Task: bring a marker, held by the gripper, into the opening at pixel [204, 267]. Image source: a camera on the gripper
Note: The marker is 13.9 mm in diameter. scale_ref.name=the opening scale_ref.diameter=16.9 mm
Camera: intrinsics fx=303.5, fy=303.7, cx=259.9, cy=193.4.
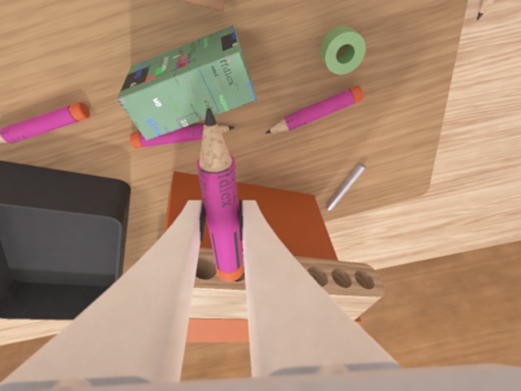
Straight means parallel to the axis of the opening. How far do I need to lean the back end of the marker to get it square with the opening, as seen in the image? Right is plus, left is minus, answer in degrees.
18.8°
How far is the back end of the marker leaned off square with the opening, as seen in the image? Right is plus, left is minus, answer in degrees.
-18.8°
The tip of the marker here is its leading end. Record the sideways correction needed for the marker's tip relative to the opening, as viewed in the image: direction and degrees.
Left, 18.8°
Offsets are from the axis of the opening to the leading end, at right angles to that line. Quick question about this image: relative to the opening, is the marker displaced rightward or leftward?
It's displaced rightward.
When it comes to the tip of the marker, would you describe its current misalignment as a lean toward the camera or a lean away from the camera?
Away
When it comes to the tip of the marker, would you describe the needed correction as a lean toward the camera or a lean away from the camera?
Toward
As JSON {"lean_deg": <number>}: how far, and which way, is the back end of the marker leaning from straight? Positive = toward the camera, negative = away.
{"lean_deg": 6.1}
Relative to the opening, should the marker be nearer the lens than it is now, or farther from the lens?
Farther
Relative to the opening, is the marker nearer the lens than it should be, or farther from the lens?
Nearer
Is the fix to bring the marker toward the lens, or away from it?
Away from the lens, 18.4 mm.
